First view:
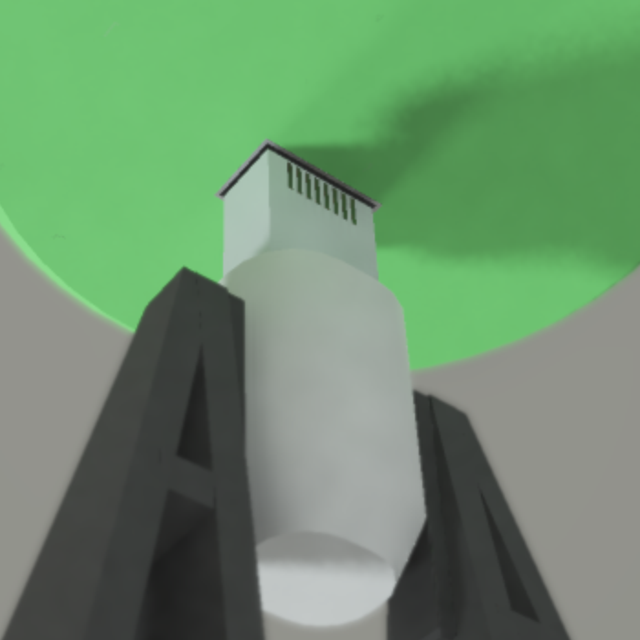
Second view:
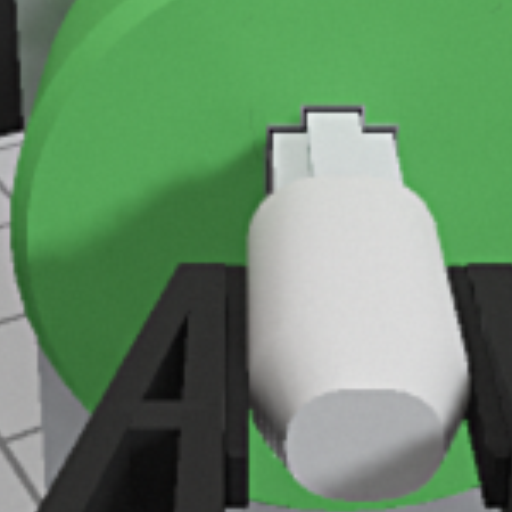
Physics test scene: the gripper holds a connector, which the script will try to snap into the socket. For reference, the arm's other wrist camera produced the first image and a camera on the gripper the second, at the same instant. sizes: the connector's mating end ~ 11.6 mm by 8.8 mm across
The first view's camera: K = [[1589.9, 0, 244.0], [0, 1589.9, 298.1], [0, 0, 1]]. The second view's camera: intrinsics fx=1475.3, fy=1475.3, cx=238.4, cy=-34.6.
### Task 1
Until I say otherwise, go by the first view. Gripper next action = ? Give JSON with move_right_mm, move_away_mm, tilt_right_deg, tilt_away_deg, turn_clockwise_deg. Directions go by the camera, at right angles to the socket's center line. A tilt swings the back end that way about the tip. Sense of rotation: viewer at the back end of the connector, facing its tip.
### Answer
{"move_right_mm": 0.0, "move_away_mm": 0.0, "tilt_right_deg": 0, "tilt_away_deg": 0, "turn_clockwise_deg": 0}
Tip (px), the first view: (298, 200)
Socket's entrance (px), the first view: (298, 199)
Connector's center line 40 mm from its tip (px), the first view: (313, 562)
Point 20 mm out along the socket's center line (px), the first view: (305, 359)
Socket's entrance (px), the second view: (331, 161)
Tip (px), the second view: (331, 161)
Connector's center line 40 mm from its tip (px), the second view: (363, 431)
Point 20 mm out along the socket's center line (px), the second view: (344, 275)
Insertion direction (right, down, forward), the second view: [0.00, -0.37, 0.93]
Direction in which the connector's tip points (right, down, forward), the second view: [0.00, -0.37, 0.93]
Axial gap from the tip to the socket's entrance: 0 mm
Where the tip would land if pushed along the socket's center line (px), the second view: (331, 161)
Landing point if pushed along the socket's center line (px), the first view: (298, 199)
